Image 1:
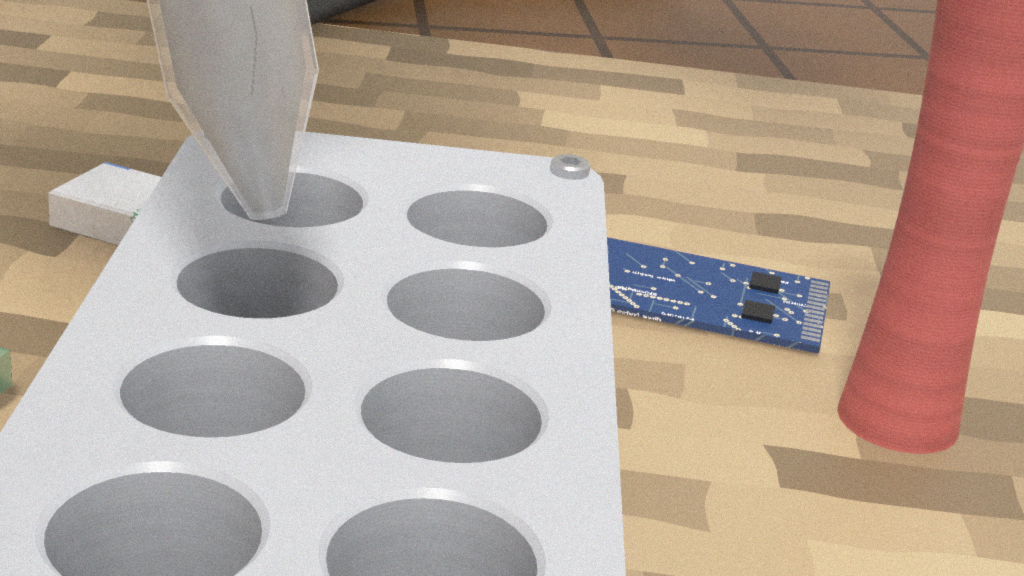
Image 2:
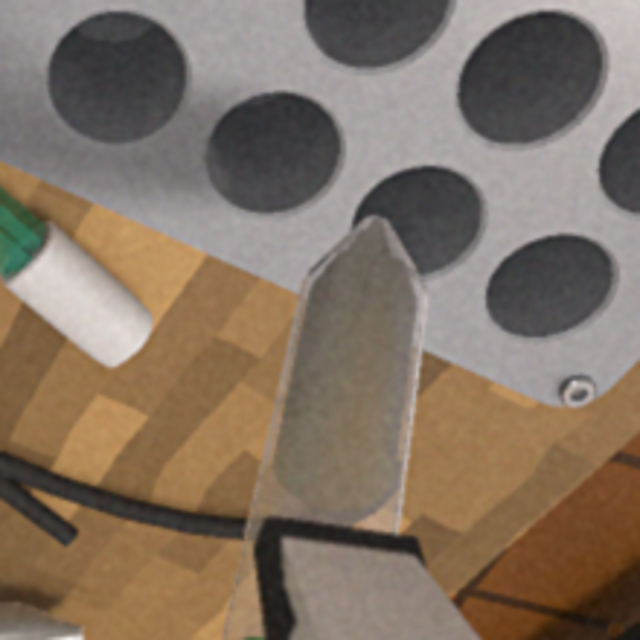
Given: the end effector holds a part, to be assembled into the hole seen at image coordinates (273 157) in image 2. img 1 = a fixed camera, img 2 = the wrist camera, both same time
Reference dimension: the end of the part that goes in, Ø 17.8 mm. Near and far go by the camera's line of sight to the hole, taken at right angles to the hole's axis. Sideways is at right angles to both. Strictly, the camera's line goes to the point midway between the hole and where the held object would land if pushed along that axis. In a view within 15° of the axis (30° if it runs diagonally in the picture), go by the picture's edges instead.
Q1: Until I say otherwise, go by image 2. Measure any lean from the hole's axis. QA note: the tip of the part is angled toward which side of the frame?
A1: Right
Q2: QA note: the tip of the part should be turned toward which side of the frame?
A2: Left
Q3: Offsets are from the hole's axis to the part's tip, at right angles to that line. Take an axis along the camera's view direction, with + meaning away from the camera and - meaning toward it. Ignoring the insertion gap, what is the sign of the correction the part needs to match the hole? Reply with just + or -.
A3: -
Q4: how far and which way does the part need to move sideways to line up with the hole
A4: 11.9 mm left
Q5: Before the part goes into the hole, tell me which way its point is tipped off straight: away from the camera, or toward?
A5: Toward
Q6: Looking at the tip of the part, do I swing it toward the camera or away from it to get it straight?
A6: Away
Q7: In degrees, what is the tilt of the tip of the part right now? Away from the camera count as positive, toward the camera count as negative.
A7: -3°
